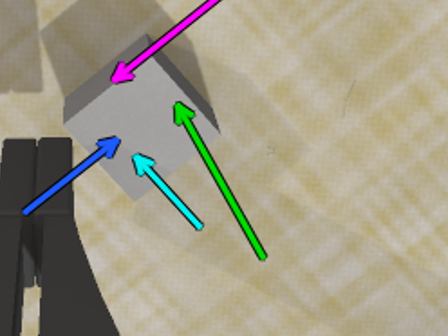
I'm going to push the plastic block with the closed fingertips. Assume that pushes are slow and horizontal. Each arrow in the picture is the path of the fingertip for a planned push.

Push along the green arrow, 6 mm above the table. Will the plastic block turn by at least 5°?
Yes.
